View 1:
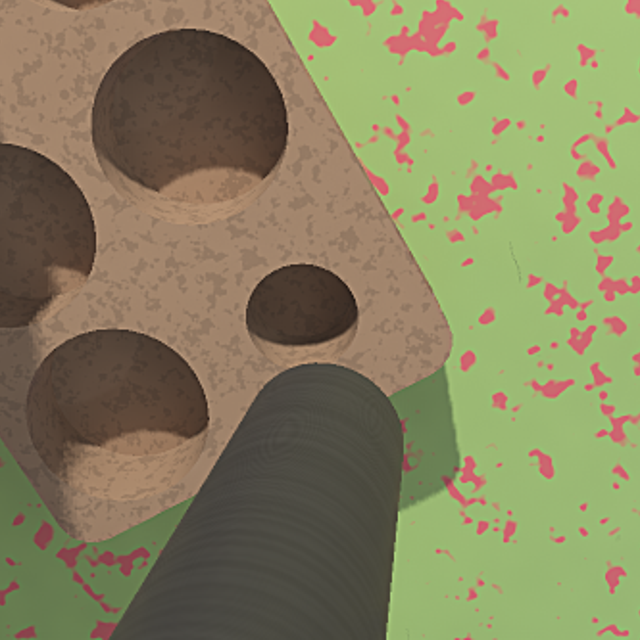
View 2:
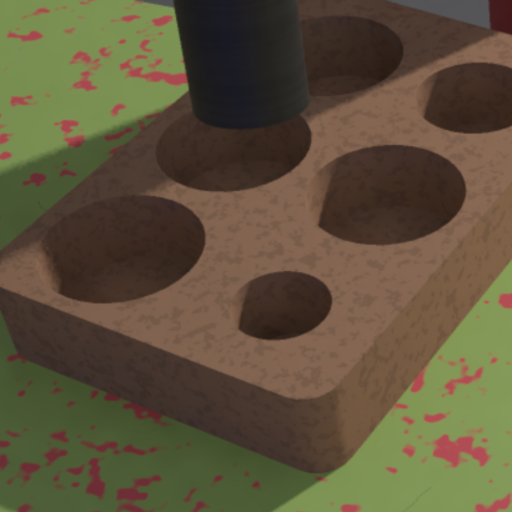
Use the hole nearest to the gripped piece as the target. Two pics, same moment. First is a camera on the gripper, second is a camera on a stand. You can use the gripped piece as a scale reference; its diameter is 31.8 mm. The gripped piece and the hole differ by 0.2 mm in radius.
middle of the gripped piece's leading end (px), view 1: (323, 440)
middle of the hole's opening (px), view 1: (301, 317)
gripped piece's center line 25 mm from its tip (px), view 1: (304, 496)
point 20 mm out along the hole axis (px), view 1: (301, 343)
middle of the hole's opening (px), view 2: (280, 304)
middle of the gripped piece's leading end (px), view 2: (251, 104)
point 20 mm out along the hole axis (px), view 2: (270, 255)
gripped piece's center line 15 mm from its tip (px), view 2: (243, 51)
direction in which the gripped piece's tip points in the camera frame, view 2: [0.01, 0.79, 0.61]
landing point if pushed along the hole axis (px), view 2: (291, 310)
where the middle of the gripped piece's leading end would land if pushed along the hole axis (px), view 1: (317, 312)

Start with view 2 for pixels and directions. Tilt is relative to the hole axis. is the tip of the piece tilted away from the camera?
no

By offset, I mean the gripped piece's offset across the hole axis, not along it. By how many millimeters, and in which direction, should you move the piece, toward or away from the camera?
4 mm away from the camera

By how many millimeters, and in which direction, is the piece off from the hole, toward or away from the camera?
4 mm toward the camera

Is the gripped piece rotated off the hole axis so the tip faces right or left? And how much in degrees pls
2° left
